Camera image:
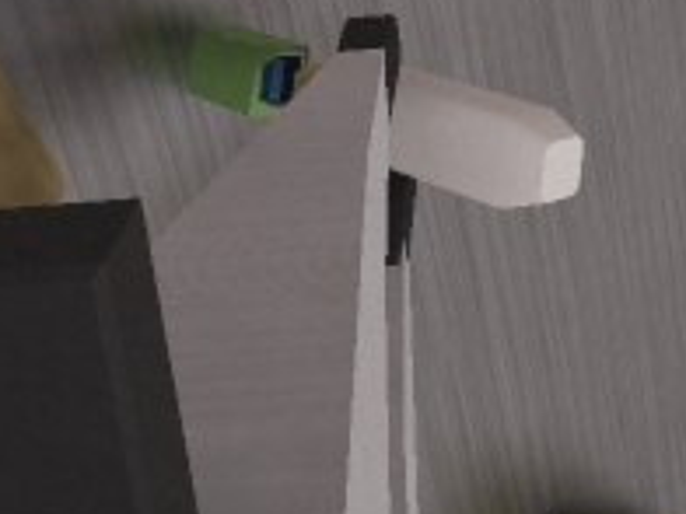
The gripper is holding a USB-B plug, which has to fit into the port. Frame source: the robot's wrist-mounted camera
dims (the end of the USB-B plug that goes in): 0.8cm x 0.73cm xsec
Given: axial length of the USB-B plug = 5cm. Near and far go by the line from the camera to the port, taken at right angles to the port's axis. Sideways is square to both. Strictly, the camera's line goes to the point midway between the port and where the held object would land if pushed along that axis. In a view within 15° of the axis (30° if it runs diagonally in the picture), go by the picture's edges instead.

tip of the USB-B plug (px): x=309, y=87
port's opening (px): x=280, y=81
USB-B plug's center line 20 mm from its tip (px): x=401, y=117
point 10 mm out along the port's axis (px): x=321, y=94
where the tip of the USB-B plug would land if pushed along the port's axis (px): x=289, y=81
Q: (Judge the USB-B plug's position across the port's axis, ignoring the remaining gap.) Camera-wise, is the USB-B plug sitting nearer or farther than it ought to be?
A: farther
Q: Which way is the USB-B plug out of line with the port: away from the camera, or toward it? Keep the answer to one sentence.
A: It is out of line away from the camera.
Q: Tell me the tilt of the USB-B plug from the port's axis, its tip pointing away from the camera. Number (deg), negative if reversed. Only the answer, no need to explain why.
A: -2
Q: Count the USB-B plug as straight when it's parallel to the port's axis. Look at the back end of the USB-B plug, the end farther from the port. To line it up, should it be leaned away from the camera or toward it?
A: Toward it
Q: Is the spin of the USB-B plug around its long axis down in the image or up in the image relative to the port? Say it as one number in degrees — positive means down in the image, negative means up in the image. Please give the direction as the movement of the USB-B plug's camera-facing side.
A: 5
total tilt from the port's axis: 2°
